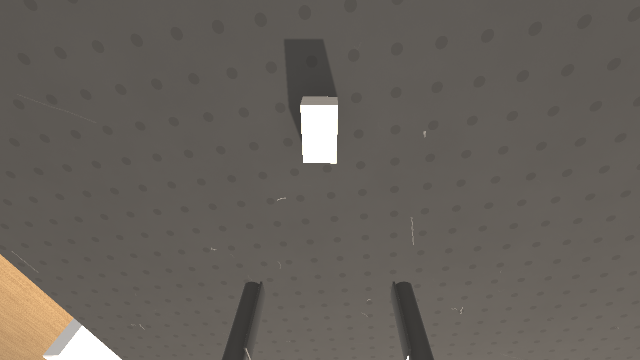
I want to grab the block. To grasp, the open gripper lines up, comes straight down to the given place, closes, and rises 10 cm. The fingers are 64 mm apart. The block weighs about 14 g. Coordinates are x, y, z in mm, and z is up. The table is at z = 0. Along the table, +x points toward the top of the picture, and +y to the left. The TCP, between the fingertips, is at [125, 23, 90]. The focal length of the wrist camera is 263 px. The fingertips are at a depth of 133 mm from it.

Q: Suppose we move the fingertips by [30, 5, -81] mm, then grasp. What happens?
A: It's held firmly, and lifts cleanly.

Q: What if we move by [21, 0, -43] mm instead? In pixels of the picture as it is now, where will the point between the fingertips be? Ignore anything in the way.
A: [327, 202]

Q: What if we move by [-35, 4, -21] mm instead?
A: [320, 291]

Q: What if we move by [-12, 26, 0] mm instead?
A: [278, 300]

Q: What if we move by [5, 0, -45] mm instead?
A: [327, 220]

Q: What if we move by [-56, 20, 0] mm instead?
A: [293, 342]

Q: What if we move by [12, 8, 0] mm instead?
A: [309, 272]

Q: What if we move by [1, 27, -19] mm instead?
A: [278, 256]
